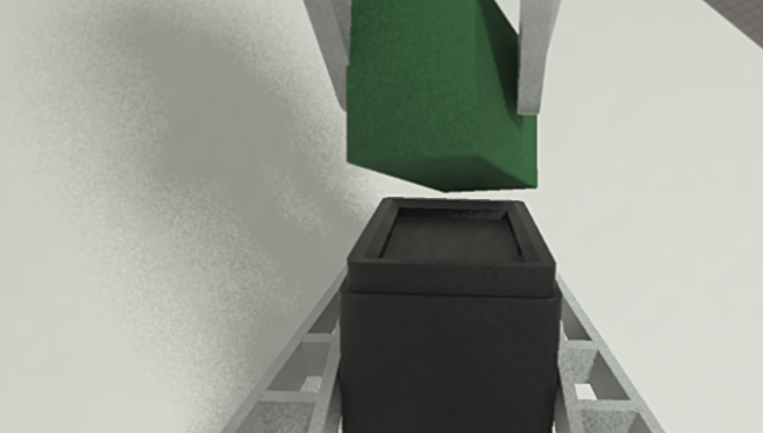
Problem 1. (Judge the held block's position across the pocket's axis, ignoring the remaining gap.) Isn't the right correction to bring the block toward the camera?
No
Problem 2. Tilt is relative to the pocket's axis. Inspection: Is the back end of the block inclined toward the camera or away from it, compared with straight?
The back end is inclined 17° away from the camera.
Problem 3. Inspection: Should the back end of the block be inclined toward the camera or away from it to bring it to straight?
The back end should be inclined 17° toward the camera.
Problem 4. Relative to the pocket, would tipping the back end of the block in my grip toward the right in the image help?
Yes
